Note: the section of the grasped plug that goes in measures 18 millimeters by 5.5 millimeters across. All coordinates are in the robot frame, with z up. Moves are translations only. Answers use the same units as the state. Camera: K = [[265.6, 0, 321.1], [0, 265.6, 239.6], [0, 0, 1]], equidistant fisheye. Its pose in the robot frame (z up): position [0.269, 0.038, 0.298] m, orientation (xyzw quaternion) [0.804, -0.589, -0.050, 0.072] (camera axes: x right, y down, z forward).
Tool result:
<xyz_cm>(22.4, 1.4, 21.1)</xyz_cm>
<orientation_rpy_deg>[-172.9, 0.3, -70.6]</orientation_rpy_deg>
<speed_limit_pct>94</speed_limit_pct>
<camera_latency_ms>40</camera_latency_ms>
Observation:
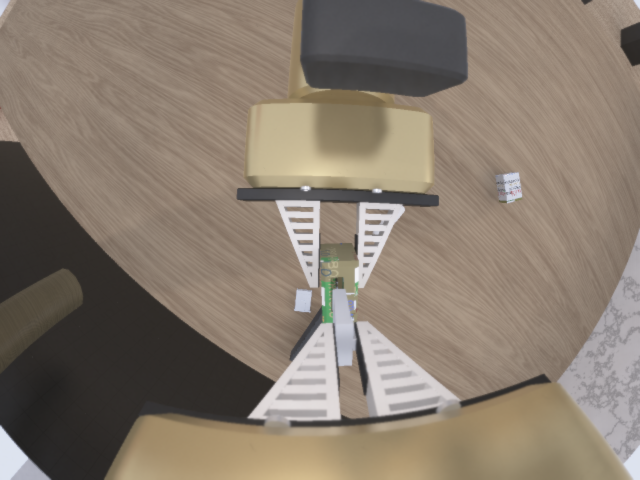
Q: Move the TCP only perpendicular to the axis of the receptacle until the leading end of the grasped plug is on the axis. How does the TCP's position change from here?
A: (0.0, 0.0, 0.0)
